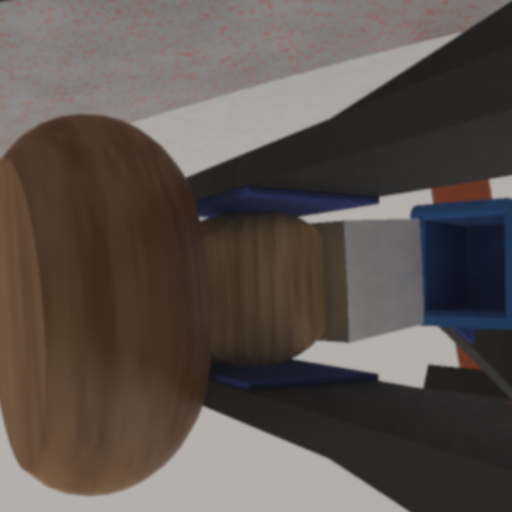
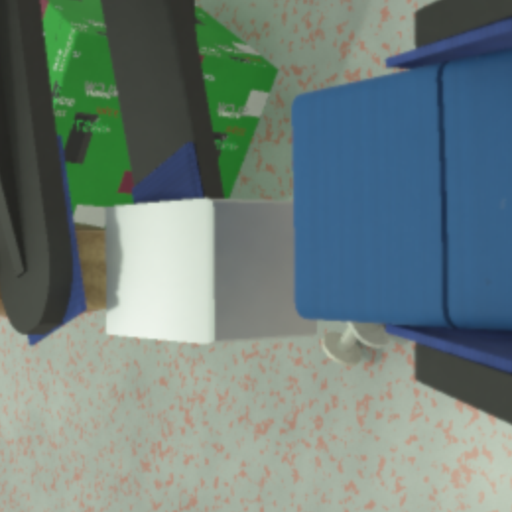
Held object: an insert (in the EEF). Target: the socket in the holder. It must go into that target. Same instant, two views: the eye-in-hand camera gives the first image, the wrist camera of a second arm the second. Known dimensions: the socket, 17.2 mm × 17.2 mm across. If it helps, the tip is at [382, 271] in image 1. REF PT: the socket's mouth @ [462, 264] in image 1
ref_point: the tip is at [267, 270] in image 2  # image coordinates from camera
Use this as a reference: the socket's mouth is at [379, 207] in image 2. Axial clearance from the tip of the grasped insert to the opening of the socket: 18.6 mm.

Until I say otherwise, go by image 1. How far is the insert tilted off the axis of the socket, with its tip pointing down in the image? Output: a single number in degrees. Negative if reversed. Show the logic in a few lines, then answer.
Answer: Tip at [382, 271]
50 mm back along its center line: [161, 299]
If it were straight, that would be at [159, 263]
The difference has a component of 35.5 px down in the image
At about 8.3 px/mm, that's 35.5 / 8.3 = 4.3 mm
Its back end leans asin(4.3 / 50) = 5° that way, so its tip points up in the image
Answer: -5
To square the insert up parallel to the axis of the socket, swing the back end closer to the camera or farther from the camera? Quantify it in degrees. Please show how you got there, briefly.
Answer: If it were straight, the insert would be seen about 32° from end-on
It's seen about 32° from end-on
Its back end leans 32 - 32 = 0°
Answer: 0°
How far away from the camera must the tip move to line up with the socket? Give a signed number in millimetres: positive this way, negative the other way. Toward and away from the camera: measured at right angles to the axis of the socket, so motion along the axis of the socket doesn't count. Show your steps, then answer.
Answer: Image 1: tip at [382, 271], socket at [462, 264]
Image 2: tip at [267, 270], socket at [379, 207]
Let g be the gap along the axis, d the offset away from image 1's camera, and s the offset downward in image 1
s ≈ 2.0 mm
In image 1 it looks 13.9 mm out along the axis: 0.43 g + 0.9 d - 0.02 s = 13.9
In image 2 it looks 13.9 mm out along the axis: 0.66 g + 0.01 d + 0.75 s = 13.9
Solving: g = 18.7 mm, d = 6.6 mm
Answer: -6.6
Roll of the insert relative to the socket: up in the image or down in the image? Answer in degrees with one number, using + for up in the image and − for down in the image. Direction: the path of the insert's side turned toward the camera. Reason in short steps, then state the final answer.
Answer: Across its tip, its midline runs from [379, 223] to [384, 319]
Matched to the socket, that would run from [379, 223] to [384, 319]
So it's rolled about 0°
Answer: 0
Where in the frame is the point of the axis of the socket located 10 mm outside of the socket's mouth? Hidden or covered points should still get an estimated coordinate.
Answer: [438, 262]
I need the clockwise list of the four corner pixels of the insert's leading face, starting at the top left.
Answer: [342, 226], [419, 221], [423, 320], [346, 317]
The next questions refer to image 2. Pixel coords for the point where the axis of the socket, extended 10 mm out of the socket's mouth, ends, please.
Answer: [321, 211]
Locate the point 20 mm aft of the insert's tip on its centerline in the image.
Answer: [170, 269]
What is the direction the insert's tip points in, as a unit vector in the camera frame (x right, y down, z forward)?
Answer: [0.56, -0.05, -0.83]
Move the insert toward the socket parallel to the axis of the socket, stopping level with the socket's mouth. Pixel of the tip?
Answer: [369, 269]
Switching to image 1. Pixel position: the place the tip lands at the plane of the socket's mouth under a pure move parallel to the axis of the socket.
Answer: [432, 273]
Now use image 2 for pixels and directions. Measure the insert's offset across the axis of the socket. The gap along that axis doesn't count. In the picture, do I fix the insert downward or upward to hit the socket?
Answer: Fix it upward in the picture.
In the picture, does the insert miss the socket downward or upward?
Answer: It misses downward in the picture.
